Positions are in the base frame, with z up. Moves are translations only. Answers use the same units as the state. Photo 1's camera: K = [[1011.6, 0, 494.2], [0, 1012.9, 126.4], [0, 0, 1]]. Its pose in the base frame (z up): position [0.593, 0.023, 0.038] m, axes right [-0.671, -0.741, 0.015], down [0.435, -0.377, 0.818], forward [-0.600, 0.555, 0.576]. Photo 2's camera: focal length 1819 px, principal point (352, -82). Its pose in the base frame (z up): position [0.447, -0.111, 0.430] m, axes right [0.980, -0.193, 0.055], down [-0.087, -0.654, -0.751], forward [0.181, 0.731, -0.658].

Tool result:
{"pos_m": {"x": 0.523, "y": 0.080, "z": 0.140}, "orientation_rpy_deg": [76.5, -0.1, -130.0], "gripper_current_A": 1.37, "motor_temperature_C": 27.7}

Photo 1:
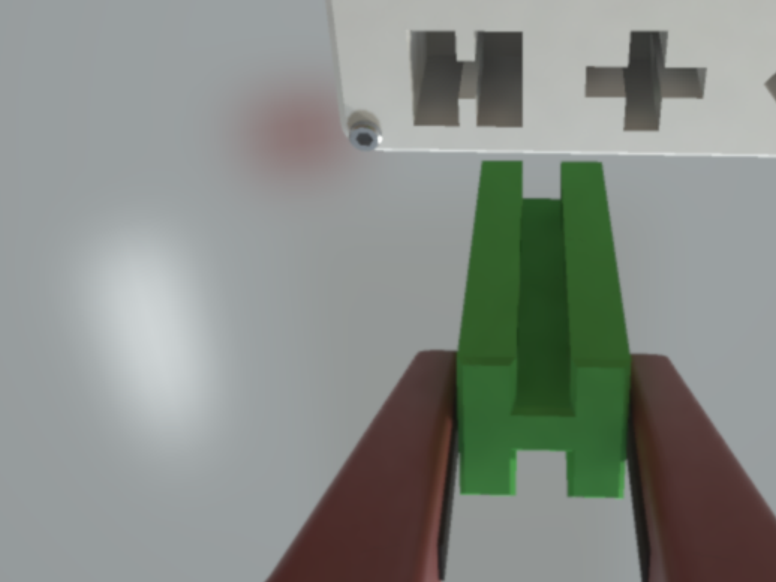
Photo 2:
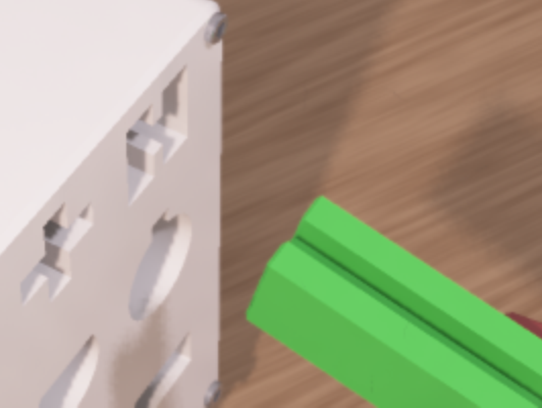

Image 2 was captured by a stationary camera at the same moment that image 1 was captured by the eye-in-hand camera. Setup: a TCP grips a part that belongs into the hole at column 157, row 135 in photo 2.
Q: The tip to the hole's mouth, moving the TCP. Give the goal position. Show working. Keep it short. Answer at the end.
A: Now at {"x": 0.523, "y": 0.080, "z": 0.140}
Move by {"x": -0.020, "y": 0.036, "z": -0.002}
x: 0.523 - 0.020 = 0.503
y: 0.080 + 0.036 = 0.116
z: 0.140 - 0.002 = 0.138
Answer: {"x": 0.503, "y": 0.116, "z": 0.138}
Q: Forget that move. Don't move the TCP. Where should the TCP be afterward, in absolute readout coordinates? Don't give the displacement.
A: {"x": 0.523, "y": 0.080, "z": 0.140}
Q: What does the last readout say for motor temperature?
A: 27.7 C
